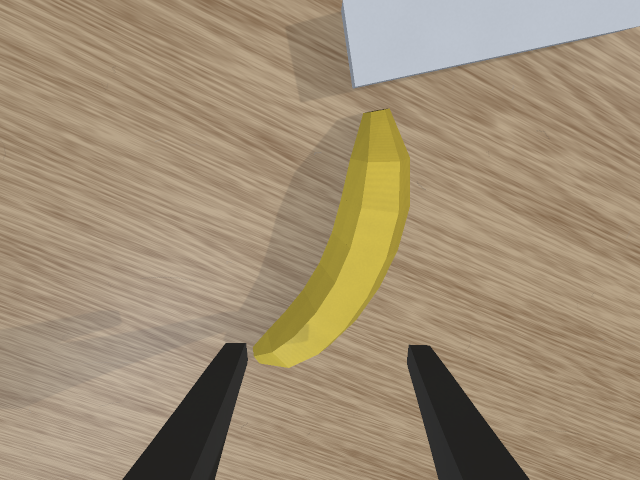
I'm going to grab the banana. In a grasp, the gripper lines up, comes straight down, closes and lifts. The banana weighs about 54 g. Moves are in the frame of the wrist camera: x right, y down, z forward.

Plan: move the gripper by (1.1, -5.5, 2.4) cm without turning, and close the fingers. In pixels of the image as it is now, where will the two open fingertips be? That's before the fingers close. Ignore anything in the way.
(286, 200) and (418, 200)

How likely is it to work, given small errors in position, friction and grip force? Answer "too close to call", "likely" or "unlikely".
likely

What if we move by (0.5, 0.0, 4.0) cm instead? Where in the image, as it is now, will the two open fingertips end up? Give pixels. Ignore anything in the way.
(275, 322) and (395, 324)

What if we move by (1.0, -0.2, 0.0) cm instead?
(276, 346) and (437, 347)

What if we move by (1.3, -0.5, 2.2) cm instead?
(291, 320) and (426, 321)

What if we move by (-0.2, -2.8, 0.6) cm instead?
(245, 268) and (398, 269)
